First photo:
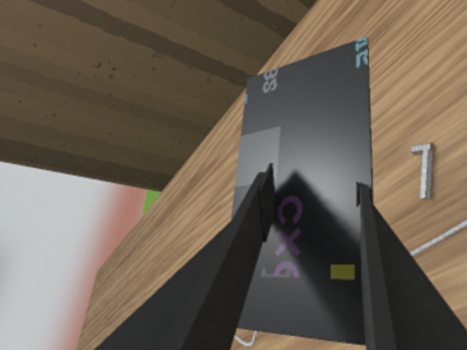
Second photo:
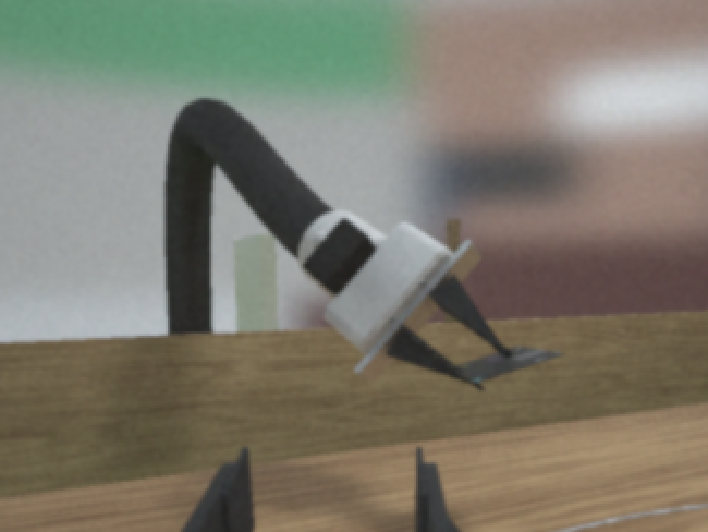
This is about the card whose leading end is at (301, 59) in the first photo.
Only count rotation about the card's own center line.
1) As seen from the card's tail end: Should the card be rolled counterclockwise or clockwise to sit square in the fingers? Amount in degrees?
Clockwise, 32 deg
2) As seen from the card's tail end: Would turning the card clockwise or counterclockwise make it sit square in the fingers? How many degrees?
Clockwise, 32 deg
